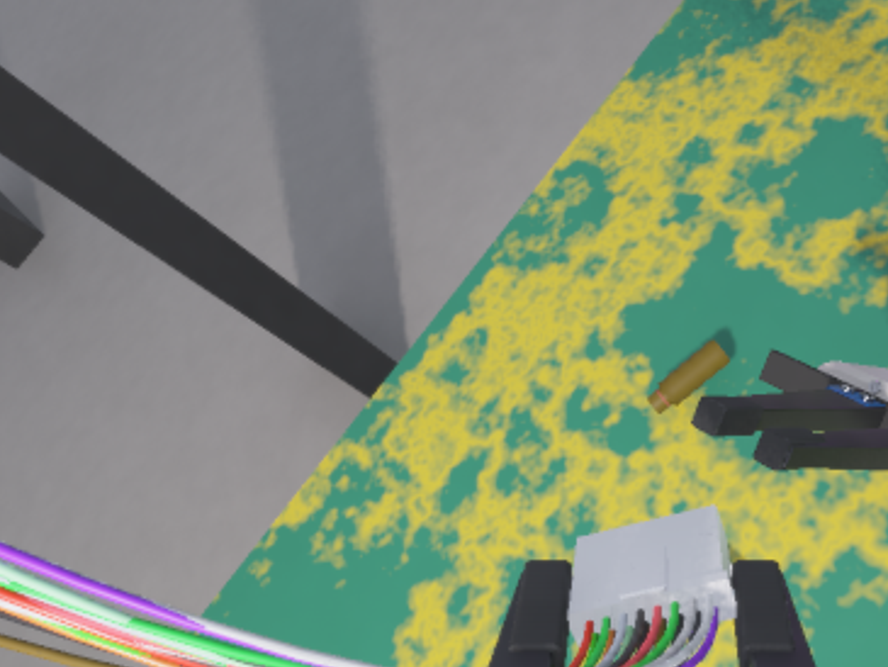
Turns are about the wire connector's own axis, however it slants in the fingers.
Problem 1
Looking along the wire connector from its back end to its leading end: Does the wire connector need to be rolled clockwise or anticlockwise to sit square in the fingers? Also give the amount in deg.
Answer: 17° clockwise
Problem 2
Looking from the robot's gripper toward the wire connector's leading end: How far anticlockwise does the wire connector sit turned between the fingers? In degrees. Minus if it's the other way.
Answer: 17
